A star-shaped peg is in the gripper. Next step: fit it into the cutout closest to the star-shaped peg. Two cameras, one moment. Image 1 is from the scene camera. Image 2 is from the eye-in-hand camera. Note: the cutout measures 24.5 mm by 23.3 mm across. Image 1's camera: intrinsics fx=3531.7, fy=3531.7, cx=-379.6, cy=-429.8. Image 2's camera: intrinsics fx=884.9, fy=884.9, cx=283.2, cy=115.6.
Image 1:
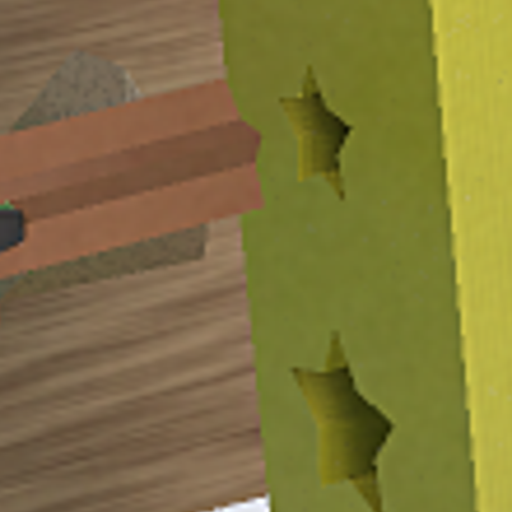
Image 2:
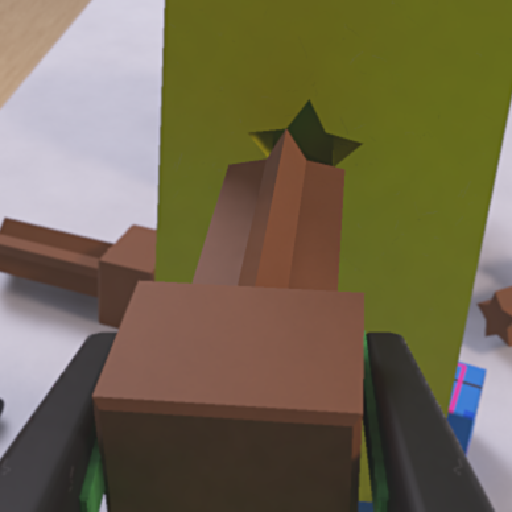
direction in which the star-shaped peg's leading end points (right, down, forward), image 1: [0.94, -0.19, 0.27]
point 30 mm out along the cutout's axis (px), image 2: (300, 226)
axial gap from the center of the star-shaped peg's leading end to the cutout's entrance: 14 mm
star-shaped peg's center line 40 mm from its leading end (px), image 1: (26, 201)
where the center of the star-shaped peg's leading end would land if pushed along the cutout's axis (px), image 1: (306, 129)

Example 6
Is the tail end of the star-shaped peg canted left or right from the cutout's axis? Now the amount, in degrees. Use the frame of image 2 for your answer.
left, 3°

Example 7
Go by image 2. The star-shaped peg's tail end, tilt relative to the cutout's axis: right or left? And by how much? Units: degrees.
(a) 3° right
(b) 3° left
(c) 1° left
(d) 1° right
b

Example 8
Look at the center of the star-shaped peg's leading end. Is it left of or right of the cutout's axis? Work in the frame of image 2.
left

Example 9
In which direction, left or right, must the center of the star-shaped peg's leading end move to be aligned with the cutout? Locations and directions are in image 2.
right
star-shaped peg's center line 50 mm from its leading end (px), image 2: (256, 352)
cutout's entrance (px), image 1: (316, 134)
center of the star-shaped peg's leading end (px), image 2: (286, 183)
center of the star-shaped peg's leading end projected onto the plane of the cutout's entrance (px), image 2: (288, 153)
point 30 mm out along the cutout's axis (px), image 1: (163, 169)

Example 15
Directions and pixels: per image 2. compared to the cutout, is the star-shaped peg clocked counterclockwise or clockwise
counterclockwise

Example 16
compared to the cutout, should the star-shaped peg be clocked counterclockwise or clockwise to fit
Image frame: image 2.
clockwise

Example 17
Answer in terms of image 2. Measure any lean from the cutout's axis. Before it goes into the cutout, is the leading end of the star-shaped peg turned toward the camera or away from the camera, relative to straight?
toward
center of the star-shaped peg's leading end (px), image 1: (236, 145)
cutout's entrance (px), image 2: (303, 155)

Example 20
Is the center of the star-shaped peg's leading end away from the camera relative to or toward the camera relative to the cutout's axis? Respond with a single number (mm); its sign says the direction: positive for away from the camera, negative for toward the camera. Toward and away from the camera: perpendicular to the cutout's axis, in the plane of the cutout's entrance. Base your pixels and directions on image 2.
0
